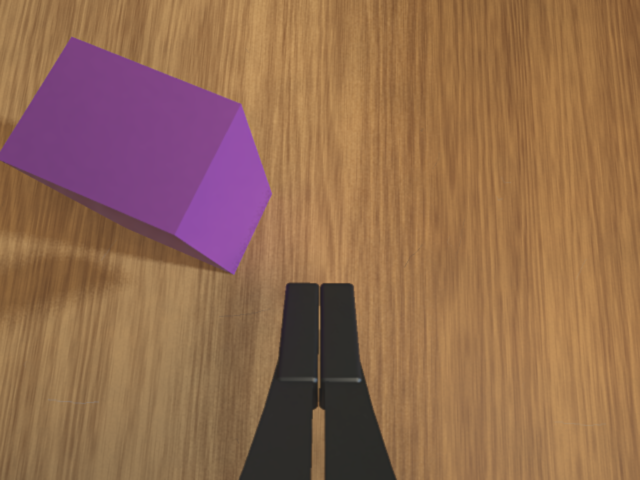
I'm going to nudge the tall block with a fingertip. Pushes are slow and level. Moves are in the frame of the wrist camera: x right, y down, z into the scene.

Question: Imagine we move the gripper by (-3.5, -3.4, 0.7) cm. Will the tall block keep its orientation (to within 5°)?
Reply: No.

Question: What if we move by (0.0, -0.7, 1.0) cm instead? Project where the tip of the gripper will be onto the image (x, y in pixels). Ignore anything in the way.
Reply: (319, 270)

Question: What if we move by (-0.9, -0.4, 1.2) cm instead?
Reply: (290, 280)

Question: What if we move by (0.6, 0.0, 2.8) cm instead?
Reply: (338, 286)

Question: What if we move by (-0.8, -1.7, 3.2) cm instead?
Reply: (298, 236)

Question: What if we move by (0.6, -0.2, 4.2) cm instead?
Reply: (335, 278)
